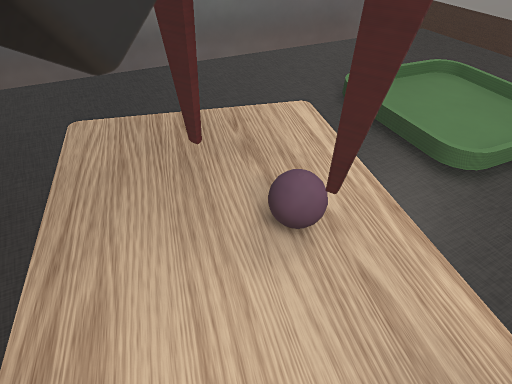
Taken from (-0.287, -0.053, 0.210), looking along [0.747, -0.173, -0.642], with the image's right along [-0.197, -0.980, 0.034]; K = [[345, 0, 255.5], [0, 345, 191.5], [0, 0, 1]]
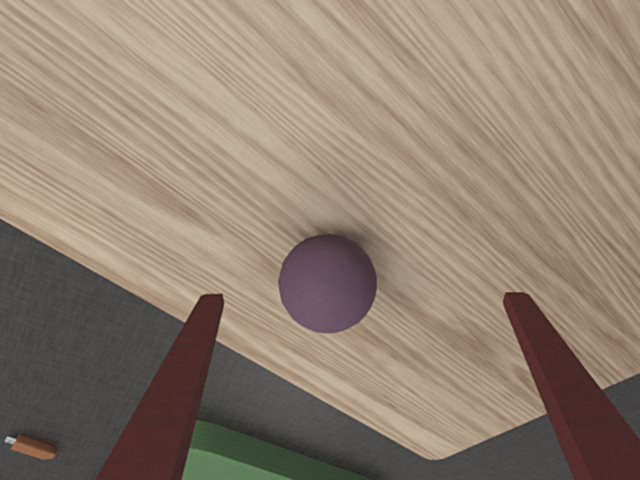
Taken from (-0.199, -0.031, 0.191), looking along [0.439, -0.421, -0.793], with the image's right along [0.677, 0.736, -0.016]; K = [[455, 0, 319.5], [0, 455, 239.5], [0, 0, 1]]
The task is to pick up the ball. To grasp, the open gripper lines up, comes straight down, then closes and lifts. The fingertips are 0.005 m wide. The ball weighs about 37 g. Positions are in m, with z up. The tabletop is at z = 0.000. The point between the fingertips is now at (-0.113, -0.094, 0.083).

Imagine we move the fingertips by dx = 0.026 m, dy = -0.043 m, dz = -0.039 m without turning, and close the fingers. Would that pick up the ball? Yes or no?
No

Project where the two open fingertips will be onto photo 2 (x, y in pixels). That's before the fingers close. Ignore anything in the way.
(222, 311) and (421, 310)

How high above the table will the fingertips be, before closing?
0.044 m

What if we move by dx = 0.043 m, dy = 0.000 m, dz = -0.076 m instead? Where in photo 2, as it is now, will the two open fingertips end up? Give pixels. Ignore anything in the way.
(316, 236) and (500, 235)

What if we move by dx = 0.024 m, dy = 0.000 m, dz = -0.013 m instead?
(279, 307) and (525, 306)

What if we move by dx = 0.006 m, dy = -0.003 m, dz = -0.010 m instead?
(235, 290) and (494, 288)

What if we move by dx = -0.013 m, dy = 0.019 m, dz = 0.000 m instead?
(229, 244) and (539, 242)

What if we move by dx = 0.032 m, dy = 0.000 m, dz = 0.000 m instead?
(291, 344) and (548, 344)

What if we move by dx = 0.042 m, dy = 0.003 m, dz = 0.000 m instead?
(316, 354) and (569, 354)
